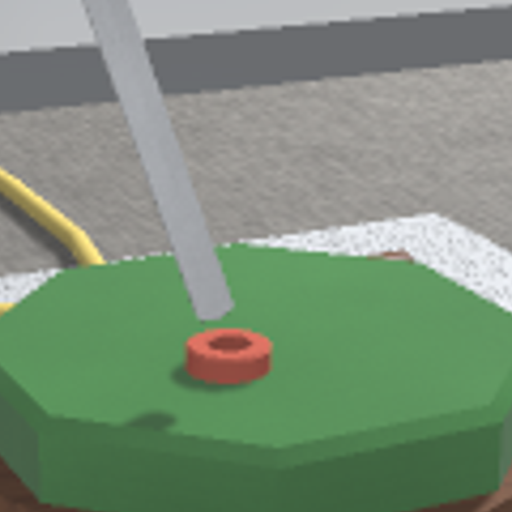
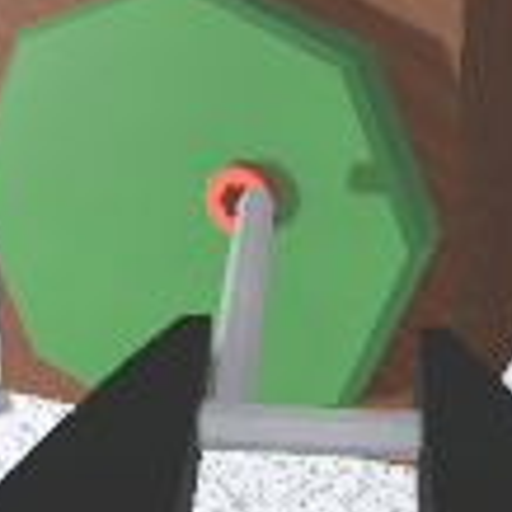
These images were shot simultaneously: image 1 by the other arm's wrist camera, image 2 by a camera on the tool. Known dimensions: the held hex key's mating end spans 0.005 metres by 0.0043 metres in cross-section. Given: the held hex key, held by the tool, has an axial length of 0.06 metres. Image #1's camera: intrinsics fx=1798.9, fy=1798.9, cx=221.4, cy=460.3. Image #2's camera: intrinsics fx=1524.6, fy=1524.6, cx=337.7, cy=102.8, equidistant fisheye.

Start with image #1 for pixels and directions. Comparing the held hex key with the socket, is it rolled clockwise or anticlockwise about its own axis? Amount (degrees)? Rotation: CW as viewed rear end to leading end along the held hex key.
Hard to tell from this view: somewhere between 26.0 degrees clockwise and 10.0 degrees anticlockwise. I'd look again from closer, or from another side.

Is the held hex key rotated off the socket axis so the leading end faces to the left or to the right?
Right

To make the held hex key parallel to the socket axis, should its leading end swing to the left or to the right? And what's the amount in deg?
Left, 16.7 degrees

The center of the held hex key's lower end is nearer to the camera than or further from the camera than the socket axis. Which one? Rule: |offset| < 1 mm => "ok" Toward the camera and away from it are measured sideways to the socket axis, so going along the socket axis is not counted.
Nearer

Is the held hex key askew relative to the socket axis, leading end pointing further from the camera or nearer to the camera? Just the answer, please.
Further
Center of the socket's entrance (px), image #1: (228, 343)
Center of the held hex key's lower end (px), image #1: (214, 311)
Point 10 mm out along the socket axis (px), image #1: (228, 264)
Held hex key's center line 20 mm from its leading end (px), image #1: (162, 162)
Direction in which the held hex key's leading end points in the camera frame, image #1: [0.29, 0.78, 0.56]
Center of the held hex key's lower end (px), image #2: (256, 201)
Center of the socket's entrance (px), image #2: (237, 202)
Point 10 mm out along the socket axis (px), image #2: (209, 224)
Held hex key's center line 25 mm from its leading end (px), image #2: (244, 284)
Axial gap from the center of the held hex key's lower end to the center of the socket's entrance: 6 mm
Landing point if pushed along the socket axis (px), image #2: (273, 187)
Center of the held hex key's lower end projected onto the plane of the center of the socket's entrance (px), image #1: (215, 361)

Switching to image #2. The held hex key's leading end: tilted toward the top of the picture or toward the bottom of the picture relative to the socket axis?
Up

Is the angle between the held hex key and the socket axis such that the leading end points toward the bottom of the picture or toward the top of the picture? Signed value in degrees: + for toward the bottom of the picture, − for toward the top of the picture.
-5.6
